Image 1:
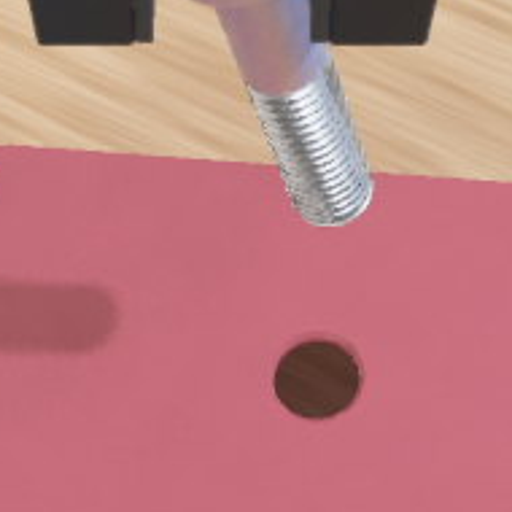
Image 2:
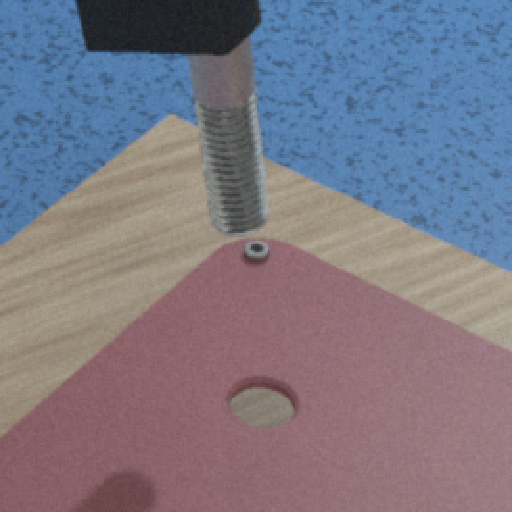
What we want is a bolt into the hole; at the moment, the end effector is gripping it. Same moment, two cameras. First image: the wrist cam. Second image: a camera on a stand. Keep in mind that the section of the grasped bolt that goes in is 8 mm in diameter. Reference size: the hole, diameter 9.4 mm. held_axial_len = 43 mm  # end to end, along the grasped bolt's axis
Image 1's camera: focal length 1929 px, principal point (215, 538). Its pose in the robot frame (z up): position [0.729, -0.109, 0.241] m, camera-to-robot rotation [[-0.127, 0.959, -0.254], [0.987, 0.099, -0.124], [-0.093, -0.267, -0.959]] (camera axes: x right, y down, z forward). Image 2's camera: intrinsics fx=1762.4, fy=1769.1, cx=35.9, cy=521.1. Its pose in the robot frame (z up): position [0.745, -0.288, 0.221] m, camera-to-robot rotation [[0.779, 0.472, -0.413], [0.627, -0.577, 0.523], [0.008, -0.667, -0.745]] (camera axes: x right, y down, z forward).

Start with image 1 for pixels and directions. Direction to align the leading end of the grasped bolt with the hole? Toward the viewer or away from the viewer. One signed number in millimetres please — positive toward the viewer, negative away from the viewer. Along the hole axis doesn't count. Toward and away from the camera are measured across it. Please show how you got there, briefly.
Image 1: lower end at (333, 193), hole at (316, 376)
Image 2: lower end at (239, 217), hole at (263, 401)
Let g be the gap along the axis, d the offset away from image 1's camera, and s the offset to the right in image 1
s ≈ 3.6 mm
In image 1 it looks 17.0 mm out along the axis: 0.35 g + 0.94 d - 0.02 s = 17.0
In image 2 it looks 23.9 mm out along the axis: 0.72 g + 0.2 d + 0.66 s = 23.9
Solving: g = 27.7 mm, d = 7.8 mm
Answer: 7.8
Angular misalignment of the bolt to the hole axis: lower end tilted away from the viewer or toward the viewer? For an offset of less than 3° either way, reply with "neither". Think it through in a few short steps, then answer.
If it were straight, the bolt would be seen about 26° from end-on
It's seen about 34° from end-on
Its top leans 34 - 26 = 8° away from the viewer, so its lower end points toward the viewer
Answer: Toward
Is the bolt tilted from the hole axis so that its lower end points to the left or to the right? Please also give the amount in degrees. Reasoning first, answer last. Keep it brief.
Lower end at (333, 193)
20 mm back along its center line: (288, 70)
If it were straight, that would be at (325, 91)
The difference has a component of 34.7 px to the left
At about 11.68 px/mm, that's 34.7 / 11.68 = 3.0 mm
Its top leans asin(3.0 / 20) = 9° that way, so its lower end points to the right
Answer: Right, 9°
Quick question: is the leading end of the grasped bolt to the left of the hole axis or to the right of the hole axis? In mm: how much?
Right, 3.6 mm
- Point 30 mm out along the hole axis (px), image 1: (302, 264)
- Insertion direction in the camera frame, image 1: [0.09, 0.27, 0.96]
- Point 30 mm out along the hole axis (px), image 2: (286, 236)
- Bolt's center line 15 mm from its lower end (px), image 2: (229, 131)
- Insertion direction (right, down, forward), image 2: [-0.01, 0.67, 0.75]
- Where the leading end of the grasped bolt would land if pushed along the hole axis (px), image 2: (221, 368)
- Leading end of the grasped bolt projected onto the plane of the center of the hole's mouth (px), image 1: (342, 304)
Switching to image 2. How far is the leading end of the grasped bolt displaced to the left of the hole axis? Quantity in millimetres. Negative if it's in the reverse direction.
6.5
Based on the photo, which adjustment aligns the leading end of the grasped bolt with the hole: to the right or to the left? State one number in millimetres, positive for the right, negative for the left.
6.5
